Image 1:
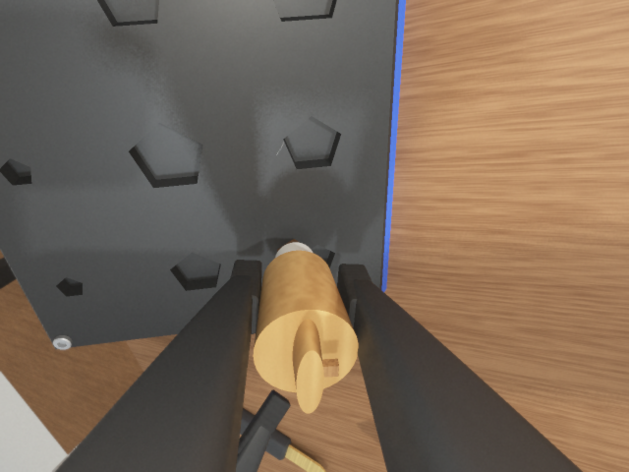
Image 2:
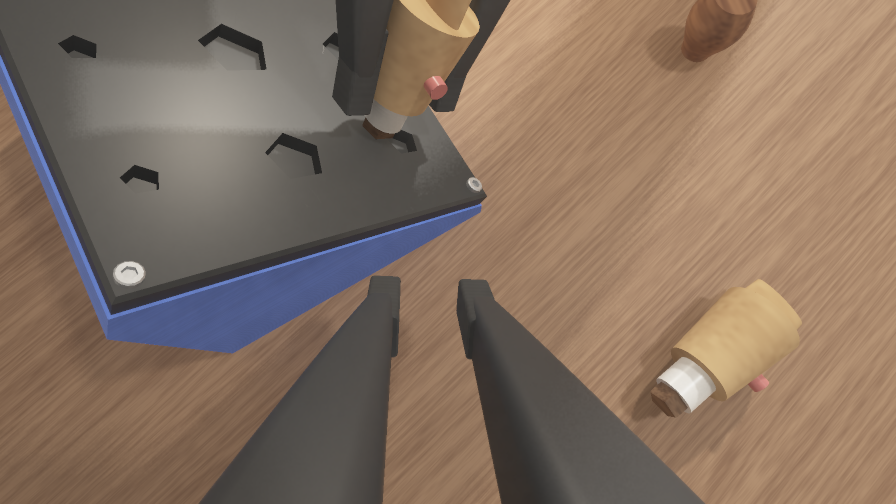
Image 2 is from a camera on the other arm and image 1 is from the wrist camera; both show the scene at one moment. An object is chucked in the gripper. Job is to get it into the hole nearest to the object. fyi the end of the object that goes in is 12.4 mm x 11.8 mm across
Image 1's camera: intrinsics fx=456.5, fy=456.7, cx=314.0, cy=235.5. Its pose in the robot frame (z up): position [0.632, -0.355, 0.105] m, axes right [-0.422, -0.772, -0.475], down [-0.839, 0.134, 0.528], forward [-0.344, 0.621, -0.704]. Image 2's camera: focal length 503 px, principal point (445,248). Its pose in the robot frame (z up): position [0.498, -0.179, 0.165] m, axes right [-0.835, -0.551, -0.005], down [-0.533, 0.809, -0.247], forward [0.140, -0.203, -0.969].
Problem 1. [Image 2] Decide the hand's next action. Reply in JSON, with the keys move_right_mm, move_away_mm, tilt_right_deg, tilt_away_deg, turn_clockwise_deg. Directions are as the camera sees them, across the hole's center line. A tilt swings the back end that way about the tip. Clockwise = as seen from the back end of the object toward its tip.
{"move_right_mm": 10.0, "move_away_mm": 4.3, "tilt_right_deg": 5, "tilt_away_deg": -2, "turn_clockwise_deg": -5}
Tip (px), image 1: (293,252)
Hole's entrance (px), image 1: (318,259)
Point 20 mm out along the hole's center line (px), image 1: (325,294)
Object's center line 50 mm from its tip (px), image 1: (305,346)
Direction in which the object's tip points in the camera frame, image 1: [-0.11, -0.50, 0.86]
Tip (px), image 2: (377,129)
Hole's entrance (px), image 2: (402,140)
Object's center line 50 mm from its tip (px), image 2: (432,12)
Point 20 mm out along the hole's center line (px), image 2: (426,105)
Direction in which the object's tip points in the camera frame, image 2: [-0.44, 0.56, 0.70]
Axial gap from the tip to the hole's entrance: 1 mm
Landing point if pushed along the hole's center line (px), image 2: (376,131)
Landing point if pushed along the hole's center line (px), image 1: (293,250)
